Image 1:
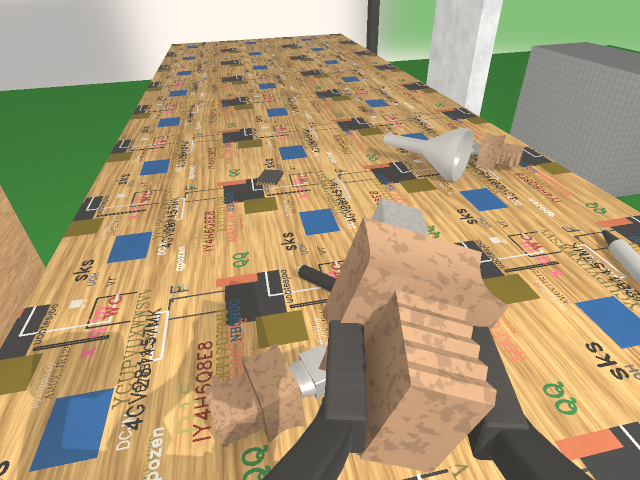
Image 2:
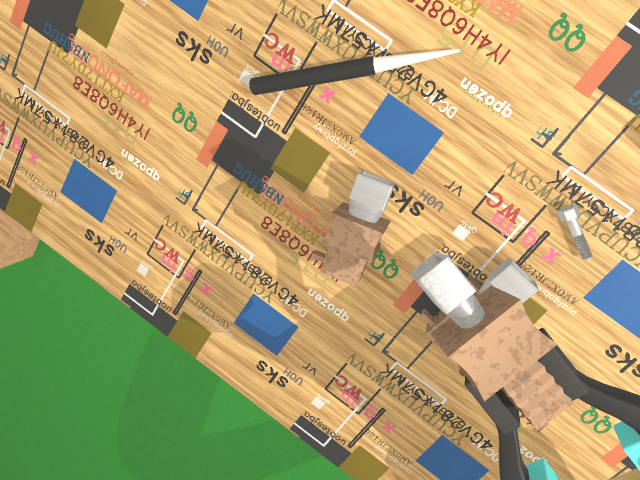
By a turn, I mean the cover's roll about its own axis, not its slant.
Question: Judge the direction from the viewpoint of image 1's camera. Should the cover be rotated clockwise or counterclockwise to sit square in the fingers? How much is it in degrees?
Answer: Counterclockwise, 18 degrees
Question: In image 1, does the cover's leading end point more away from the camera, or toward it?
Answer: Away
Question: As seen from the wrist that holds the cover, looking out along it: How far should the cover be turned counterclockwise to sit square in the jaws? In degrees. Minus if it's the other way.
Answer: 18
